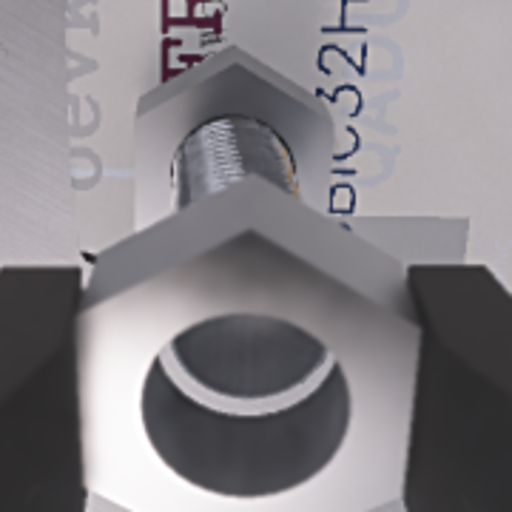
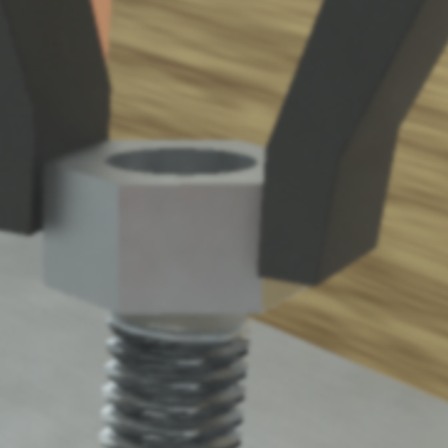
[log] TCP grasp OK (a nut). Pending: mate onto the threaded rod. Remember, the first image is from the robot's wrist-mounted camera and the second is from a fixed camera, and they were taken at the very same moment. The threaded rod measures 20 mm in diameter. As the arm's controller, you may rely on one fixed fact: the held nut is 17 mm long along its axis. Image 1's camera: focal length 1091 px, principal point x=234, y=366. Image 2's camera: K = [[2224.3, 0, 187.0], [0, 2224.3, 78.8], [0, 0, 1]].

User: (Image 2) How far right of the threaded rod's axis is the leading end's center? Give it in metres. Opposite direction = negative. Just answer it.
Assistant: -0.0003

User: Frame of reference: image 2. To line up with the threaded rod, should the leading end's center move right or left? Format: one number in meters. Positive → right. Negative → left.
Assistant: 0.0003

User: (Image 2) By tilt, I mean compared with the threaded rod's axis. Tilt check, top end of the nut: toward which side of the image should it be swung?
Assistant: Right

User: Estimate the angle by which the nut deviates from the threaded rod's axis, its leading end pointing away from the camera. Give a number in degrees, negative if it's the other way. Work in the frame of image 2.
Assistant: 0

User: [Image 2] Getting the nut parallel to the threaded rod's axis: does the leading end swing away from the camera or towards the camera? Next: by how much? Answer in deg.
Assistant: 0°

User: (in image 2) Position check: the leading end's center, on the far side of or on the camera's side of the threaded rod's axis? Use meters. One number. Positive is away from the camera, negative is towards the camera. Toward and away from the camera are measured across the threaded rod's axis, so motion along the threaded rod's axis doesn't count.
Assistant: 0.0009
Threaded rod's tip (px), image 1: x=251, y=326
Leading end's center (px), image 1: x=247, y=334
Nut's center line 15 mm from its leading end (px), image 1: x=244, y=400
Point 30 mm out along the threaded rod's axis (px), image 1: x=267, y=463
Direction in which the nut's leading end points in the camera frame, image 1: [0.03, -0.46, 0.89]
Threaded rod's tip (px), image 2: x=180, y=313
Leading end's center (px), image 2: x=180, y=285
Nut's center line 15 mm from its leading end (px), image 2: x=181, y=175
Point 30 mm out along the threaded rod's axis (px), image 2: x=197, y=93
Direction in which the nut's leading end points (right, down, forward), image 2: [-0.01, 0.99, 0.14]
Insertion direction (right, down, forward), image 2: [-0.08, 0.99, 0.15]
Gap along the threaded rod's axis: 0.0036 m
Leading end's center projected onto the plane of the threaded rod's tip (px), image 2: x=178, y=311
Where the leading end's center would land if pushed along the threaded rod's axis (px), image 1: x=245, y=321

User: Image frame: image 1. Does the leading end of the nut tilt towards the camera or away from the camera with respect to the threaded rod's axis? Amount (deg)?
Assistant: Towards, 1°
